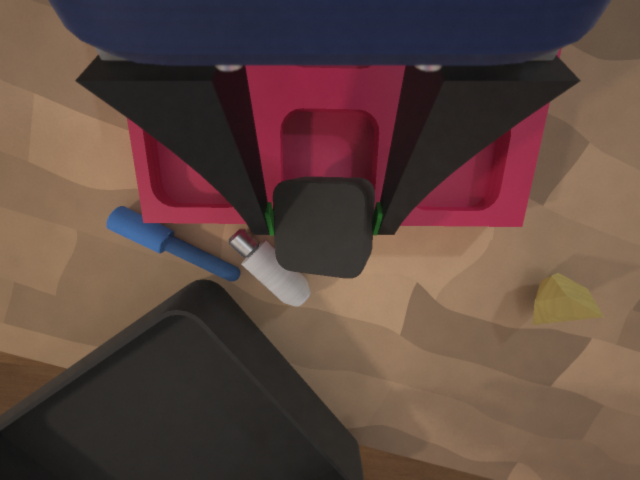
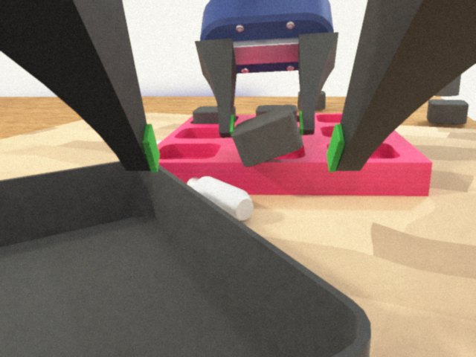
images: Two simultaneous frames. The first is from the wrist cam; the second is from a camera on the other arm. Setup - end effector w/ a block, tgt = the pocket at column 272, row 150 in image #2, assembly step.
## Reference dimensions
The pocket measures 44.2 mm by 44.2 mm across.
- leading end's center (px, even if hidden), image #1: (332, 219)
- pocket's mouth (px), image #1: (329, 161)
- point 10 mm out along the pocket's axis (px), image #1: (330, 161)
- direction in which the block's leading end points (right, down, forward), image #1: [0.31, -0.27, 0.91]
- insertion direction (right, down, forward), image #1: [-0.02, -0.28, 0.96]
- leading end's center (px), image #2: (273, 150)
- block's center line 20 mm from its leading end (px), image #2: (262, 121)
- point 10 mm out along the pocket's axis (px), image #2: (272, 136)
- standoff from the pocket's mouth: 0.006 m
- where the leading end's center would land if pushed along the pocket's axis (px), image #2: (273, 160)
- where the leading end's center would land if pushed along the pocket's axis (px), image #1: (331, 216)
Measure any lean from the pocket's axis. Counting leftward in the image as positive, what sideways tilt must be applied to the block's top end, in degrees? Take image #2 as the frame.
-20°
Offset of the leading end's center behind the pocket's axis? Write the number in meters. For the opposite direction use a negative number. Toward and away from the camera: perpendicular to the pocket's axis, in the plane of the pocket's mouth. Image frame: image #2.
-0.026
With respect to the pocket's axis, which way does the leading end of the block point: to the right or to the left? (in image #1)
right
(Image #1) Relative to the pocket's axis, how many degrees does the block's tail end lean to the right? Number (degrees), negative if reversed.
-20
